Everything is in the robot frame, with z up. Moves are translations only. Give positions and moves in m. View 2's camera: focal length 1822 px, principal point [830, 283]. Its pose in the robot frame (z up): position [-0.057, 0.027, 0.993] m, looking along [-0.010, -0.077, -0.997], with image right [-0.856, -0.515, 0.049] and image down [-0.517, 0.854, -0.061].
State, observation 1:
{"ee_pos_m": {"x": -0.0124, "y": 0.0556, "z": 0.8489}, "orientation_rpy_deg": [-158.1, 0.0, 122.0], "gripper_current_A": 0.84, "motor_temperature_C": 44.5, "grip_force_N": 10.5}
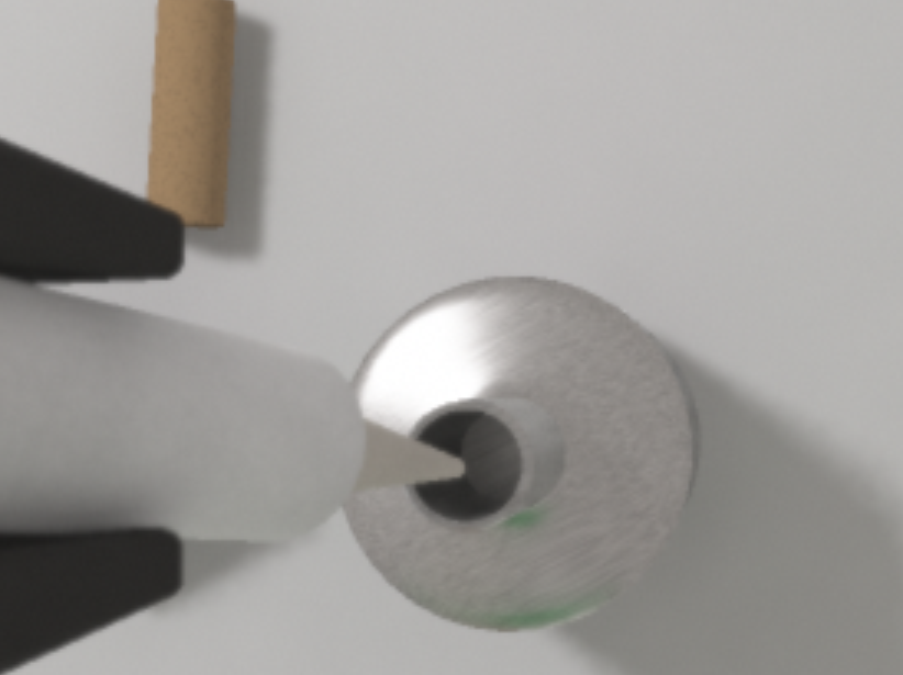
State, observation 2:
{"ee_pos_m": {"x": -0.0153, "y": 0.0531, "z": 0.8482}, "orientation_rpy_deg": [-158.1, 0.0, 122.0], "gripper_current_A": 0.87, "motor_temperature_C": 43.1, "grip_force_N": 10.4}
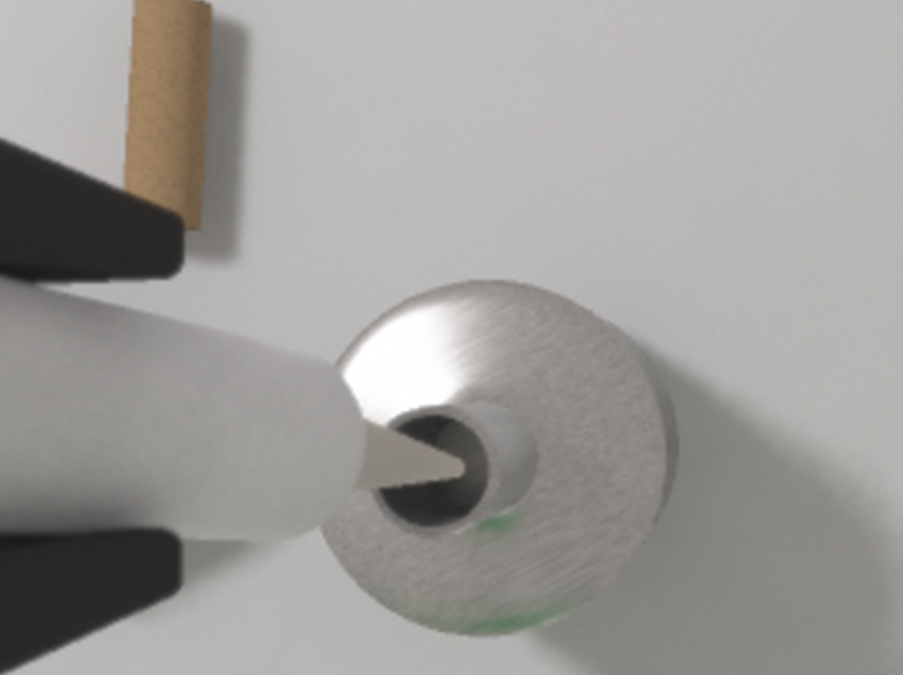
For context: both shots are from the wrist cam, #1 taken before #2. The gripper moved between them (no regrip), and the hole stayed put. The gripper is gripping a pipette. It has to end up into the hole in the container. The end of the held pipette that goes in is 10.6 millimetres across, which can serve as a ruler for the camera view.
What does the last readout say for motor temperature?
43.1 C
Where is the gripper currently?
{"x": -0.0153, "y": 0.0531, "z": 0.8482}
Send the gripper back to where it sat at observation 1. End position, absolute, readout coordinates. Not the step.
{"x": -0.0124, "y": 0.0556, "z": 0.8489}
